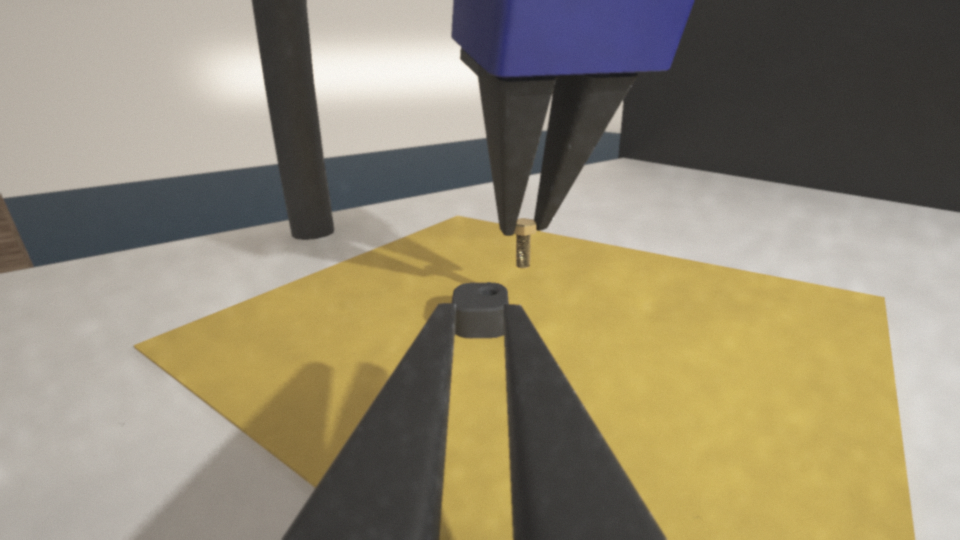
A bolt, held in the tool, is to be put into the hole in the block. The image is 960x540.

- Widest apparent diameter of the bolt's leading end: 14 px
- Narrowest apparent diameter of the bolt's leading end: 5 px
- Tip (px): [522, 265]

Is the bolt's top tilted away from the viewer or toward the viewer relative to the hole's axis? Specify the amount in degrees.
0°
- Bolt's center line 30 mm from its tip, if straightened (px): [523, 223]

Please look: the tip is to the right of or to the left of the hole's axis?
Right

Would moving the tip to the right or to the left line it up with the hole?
Left
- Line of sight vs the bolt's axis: 67°
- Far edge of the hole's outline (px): [489, 287]
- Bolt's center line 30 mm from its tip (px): [523, 223]
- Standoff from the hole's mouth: 10.0 mm

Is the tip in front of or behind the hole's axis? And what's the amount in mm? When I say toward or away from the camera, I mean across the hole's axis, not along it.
Behind, 17.2 mm

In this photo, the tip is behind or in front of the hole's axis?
Behind
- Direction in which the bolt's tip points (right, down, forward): [0.02, 0.92, 0.40]
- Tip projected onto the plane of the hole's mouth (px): [522, 279]
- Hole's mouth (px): [488, 290]
